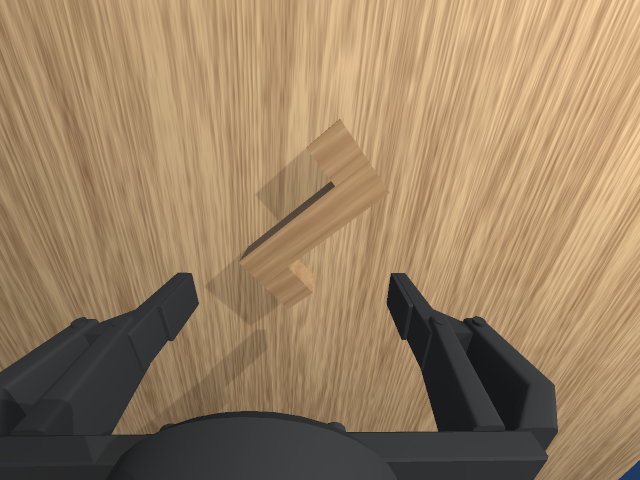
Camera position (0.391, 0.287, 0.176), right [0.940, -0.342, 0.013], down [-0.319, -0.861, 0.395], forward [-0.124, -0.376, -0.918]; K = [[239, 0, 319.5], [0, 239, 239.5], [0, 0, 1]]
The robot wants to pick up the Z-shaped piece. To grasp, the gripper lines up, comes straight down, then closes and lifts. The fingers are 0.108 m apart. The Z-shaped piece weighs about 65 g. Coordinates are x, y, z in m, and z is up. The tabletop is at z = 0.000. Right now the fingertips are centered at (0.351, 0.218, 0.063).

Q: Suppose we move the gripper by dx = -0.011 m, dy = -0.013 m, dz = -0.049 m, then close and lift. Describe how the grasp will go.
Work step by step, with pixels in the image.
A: Open fingertips: (222, 268) and (361, 269)
Their height above the table: 0.015 m
Way in: clear.
The fingers overlap it by 0.011 m from their tips.
Width at the pads: 0.050 m
Once gripped, the pads press on it head-on.
Weight: about 65 g
Center of mass: (310, 223), 0.045 m horizontally from the middle of where it's gripped
The pads can hold that.
Answer: It's held firmly, and lifts cleanly.

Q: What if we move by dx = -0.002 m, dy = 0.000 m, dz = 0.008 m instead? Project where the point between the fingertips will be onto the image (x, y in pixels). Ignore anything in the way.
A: (288, 298)

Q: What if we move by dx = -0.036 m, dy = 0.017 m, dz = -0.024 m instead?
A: (234, 263)
